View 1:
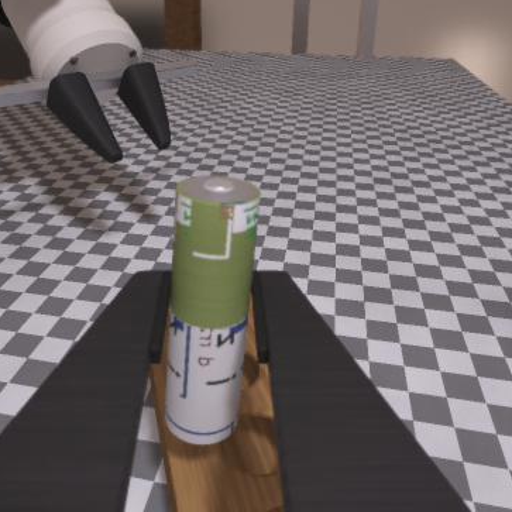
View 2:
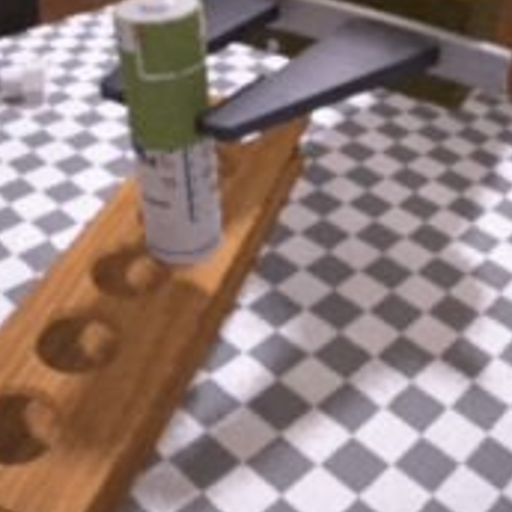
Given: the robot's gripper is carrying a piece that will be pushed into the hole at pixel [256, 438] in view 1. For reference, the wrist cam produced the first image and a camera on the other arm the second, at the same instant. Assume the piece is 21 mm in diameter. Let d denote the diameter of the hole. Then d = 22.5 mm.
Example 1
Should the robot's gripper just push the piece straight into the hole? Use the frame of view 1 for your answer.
Not yet. Swing the piece's top 4 degrees left and 4 degrees closer to the camera, pivoting on its leading end. Move the piece 16.6 mm right and 6.3 mm farther from the camera. Then slide it straight in.
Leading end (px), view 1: (201, 416)
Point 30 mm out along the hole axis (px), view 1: (259, 361)
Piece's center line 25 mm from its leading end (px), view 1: (206, 342)
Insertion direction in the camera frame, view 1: [0.00, 0.93, 0.37]
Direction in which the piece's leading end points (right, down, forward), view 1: [-0.07, 0.95, 0.31]
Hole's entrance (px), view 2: (127, 269)
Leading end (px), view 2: (184, 240)
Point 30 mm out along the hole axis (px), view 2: (123, 187)
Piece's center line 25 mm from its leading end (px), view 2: (175, 166)
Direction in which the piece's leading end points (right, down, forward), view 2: [0.12, 0.81, 0.58]
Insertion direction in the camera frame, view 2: [0.02, 0.82, 0.58]
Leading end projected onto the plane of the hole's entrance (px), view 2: (183, 281)
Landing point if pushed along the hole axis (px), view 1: (202, 454)
